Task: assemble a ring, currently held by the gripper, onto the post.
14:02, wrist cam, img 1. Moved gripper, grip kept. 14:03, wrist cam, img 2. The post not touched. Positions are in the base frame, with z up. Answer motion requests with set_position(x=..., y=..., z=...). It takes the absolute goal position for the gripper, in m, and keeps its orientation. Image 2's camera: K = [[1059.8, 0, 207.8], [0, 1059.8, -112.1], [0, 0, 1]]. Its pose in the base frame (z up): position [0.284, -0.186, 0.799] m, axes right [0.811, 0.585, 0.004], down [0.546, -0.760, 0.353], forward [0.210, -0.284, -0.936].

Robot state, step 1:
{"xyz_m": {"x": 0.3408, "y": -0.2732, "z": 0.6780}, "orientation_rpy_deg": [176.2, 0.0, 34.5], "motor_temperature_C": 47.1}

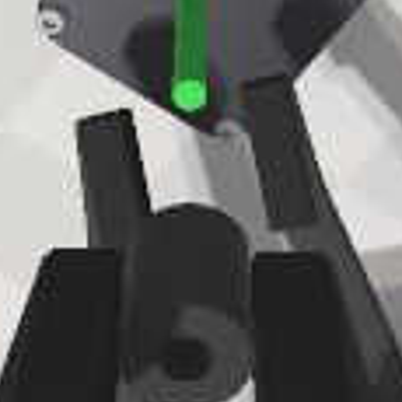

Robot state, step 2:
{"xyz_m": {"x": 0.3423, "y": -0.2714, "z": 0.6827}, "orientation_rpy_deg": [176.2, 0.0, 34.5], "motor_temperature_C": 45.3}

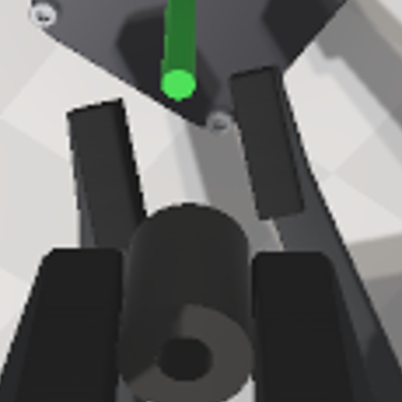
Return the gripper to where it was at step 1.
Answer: set_position(x=0.3408, y=-0.2732, z=0.6780)

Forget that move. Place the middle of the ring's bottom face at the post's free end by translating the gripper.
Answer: set_position(x=0.3413, y=-0.2748, z=0.6333)

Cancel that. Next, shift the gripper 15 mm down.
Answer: set_position(x=0.3423, y=-0.2714, z=0.6677)
